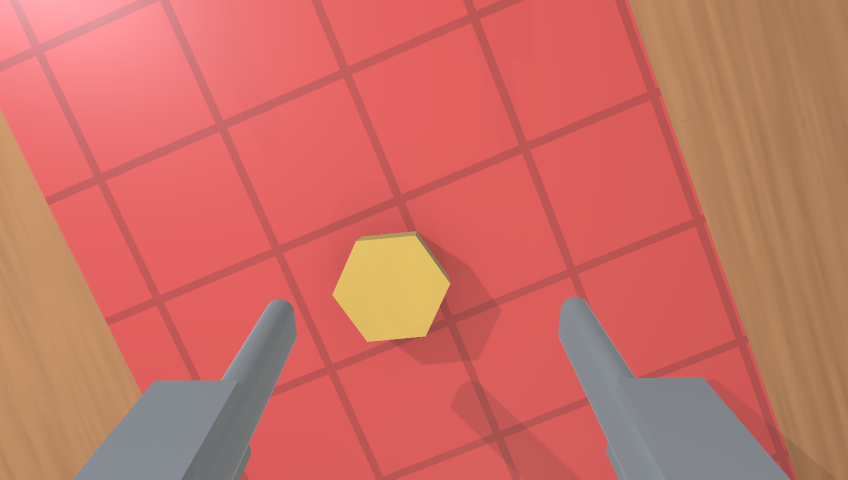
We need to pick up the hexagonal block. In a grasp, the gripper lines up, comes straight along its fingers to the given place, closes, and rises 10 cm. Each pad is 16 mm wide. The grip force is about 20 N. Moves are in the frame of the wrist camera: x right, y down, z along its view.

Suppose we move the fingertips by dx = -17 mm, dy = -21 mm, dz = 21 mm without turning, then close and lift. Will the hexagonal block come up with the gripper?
No.

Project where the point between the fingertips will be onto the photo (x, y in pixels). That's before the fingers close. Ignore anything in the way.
(377, 248)

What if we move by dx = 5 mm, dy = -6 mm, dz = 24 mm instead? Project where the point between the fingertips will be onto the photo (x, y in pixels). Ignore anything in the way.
(442, 292)
